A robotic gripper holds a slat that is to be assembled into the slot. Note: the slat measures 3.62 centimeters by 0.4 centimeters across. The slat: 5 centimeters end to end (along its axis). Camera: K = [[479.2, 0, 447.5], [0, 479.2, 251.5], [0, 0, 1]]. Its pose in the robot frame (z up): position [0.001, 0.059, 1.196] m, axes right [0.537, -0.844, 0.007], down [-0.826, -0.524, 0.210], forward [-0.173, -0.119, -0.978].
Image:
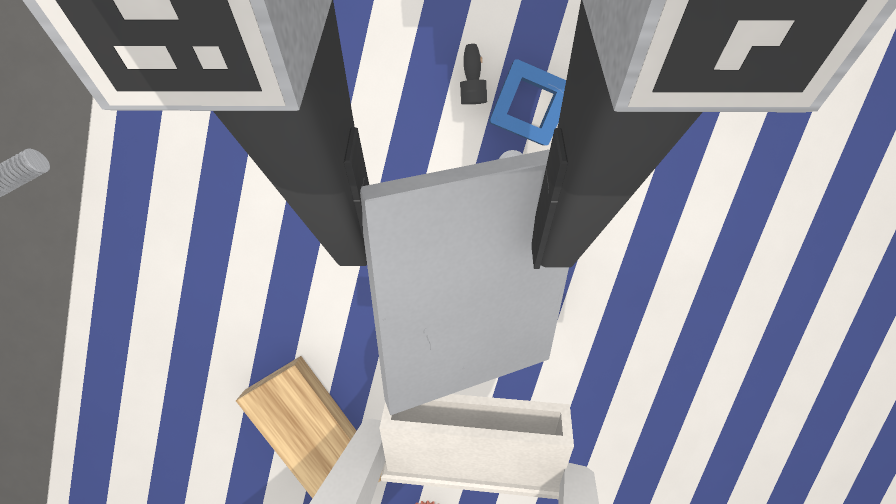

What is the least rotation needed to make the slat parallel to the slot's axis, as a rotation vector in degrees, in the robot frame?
[1, -2, 1]
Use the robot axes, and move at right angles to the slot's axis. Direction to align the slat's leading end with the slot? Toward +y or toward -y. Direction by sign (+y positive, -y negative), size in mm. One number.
-1.8
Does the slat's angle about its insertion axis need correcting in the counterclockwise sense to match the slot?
No.
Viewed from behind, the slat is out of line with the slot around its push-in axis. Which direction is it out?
Counterclockwise
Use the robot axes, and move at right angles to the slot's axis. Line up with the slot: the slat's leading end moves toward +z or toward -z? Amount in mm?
1.2 mm +z
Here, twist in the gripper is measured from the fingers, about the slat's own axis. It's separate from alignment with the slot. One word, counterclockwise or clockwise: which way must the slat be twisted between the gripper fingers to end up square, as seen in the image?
clockwise
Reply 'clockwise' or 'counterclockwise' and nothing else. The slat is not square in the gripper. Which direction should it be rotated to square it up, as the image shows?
clockwise
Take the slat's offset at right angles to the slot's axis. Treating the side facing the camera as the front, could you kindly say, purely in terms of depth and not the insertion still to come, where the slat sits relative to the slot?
Behind it
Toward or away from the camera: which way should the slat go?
Toward the camera
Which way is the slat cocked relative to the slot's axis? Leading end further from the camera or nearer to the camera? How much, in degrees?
2° nearer
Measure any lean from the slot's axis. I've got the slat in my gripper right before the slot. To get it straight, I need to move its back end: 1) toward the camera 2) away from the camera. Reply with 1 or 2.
1
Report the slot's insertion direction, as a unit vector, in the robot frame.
[-0.74, -0.48, -0.48]
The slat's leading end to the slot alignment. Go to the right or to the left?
right
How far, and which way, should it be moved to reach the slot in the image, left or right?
1.8 mm right
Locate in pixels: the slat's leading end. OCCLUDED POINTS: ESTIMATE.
(470, 379)
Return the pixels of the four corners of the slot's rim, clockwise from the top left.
(395, 397), (561, 411), (563, 435), (390, 419)
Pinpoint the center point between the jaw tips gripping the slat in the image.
(454, 252)
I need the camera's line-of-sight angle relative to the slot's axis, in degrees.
30
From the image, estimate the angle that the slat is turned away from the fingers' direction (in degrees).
16
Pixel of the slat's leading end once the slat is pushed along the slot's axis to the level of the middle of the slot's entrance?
(468, 410)
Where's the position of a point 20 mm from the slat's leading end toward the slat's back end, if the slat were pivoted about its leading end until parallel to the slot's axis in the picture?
(472, 315)
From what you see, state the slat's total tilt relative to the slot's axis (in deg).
2
